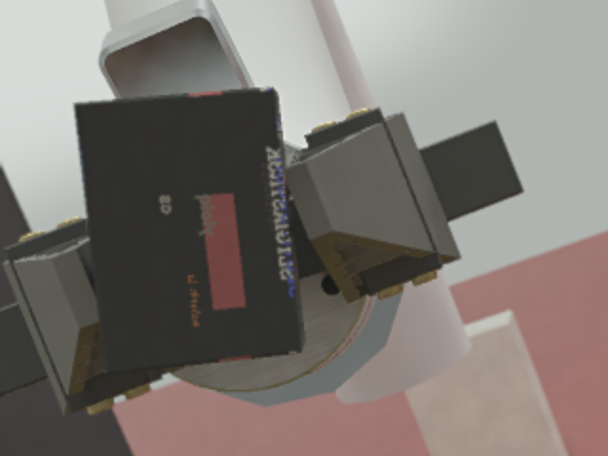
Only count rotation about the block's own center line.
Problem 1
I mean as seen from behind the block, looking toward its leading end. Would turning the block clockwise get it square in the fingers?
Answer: yes
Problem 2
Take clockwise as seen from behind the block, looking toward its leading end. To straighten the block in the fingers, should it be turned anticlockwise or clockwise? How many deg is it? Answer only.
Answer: clockwise, 16°
